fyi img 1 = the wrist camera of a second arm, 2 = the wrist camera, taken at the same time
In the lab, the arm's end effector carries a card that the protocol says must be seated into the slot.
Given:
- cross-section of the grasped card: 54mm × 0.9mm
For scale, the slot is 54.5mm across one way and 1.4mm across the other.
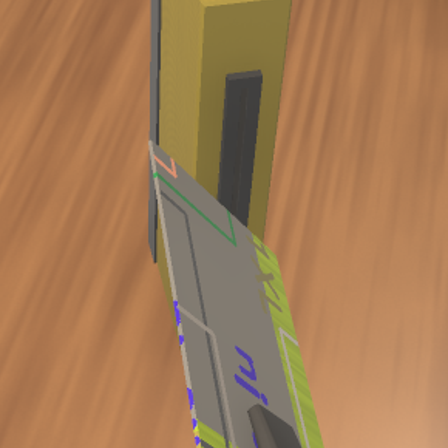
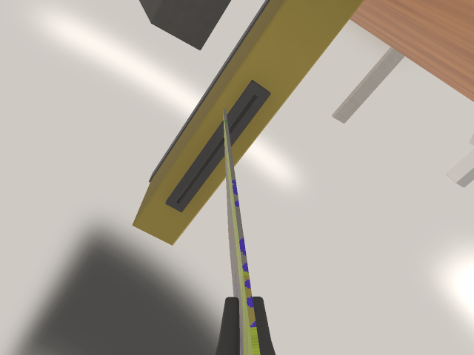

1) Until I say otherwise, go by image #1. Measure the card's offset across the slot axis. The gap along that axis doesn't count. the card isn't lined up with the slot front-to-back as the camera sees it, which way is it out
forward, toward the camera
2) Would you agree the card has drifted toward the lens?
Yes
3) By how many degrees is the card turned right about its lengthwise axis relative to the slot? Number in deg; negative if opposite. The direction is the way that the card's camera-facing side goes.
-36
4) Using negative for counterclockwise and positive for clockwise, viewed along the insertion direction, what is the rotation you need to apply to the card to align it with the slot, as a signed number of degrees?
+36°
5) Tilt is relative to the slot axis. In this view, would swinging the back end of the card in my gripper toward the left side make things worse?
Yes
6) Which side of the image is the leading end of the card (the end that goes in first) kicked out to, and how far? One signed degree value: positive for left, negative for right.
-5°
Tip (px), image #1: [216, 201]
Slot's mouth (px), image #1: [237, 173]
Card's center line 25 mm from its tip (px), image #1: [234, 287]
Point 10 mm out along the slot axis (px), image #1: [248, 203]
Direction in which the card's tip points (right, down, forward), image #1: [-0.13, -0.69, 0.72]
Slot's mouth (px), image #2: [213, 153]
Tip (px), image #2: [227, 179]
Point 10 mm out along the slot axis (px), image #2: [211, 166]
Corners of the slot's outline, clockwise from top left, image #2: [252, 96], [255, 98], [180, 202], [177, 200]
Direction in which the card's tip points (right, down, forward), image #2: [-0.08, -0.53, 0.84]
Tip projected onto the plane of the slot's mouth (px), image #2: [227, 167]
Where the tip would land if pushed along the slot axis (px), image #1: [206, 173]
